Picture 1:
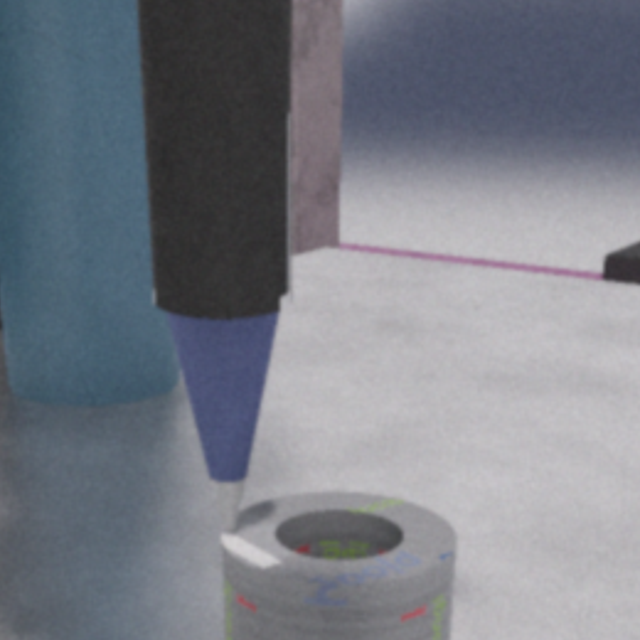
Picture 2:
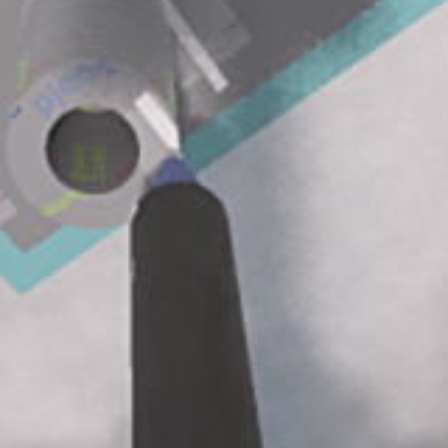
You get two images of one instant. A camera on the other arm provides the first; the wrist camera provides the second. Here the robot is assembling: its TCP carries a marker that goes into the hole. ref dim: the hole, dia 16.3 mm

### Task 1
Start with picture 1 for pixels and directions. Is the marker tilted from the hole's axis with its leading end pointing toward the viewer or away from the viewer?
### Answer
Away
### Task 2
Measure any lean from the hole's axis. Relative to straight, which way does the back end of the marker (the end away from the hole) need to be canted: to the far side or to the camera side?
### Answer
Far side
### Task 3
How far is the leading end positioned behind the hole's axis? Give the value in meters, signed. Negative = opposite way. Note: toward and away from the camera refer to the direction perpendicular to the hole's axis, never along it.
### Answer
0.000
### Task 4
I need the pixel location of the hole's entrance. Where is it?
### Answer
[339, 533]
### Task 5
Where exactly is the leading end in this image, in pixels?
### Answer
[229, 527]
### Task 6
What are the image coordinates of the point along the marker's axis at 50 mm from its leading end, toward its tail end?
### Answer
[217, 97]
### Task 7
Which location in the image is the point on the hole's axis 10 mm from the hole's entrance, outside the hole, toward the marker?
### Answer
[340, 458]
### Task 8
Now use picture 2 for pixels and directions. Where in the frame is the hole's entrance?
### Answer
[92, 151]
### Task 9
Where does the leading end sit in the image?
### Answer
[172, 152]
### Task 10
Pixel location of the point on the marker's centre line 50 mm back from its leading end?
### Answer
[185, 299]
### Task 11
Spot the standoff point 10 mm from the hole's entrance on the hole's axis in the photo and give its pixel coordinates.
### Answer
[91, 179]
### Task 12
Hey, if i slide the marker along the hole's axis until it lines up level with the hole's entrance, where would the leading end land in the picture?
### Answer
[172, 149]
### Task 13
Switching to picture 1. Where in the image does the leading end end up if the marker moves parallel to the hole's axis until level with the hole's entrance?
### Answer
[229, 533]
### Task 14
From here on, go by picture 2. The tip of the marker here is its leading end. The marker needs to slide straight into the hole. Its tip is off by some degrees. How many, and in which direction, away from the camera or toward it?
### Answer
3.4 degrees, away from the camera.
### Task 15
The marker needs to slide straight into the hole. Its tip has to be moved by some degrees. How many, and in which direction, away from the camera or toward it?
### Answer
3.4 degrees, toward the camera.
